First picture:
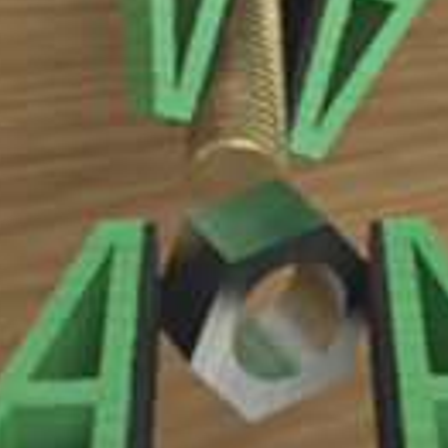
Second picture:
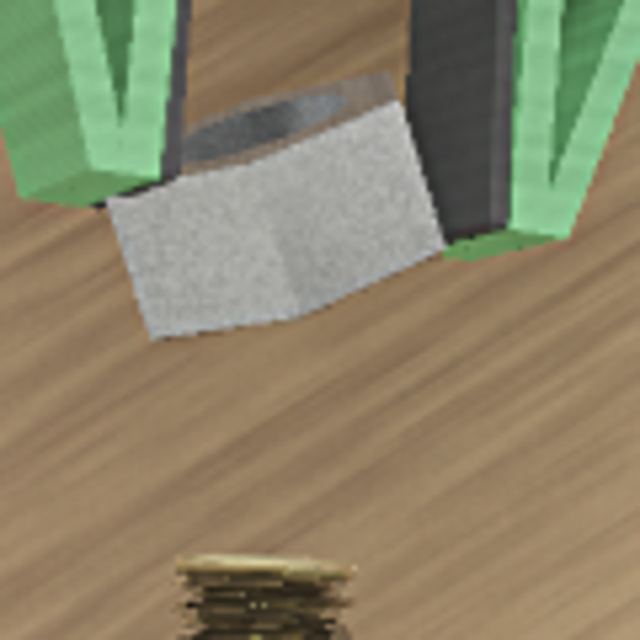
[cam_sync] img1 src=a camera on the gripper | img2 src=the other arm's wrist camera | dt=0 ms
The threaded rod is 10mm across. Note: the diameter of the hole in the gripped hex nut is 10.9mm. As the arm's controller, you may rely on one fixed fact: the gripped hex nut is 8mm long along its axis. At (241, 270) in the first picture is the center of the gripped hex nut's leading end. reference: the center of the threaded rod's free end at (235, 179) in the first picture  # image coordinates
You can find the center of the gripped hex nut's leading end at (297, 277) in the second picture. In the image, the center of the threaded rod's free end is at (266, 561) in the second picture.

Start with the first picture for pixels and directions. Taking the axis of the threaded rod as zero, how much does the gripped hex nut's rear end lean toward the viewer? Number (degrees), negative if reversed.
15
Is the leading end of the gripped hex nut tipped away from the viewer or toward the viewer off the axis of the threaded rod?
away
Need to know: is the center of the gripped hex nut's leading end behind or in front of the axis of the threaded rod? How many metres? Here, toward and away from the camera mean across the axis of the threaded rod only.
0.0037 m in front
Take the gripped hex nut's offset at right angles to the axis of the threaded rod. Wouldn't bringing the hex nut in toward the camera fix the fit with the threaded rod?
No
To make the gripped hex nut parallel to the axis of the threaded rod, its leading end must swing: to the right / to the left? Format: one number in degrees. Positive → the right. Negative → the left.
28
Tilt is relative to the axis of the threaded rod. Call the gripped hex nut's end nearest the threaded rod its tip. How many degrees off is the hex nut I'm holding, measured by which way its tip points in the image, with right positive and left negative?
-28°
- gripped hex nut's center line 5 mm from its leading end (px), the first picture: (269, 300)
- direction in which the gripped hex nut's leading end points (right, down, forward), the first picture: [-0.48, -0.28, 0.83]
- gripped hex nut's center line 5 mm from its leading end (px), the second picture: (269, 190)
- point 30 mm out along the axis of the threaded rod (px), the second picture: (292, 23)
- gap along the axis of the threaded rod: 0.0148 m
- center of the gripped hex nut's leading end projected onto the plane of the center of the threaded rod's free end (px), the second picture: (284, 557)
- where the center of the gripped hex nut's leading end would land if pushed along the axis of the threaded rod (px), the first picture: (242, 151)
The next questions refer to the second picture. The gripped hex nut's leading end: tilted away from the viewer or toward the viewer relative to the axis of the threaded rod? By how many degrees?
25 degrees away
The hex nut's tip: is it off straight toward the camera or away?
Away, by 25°.
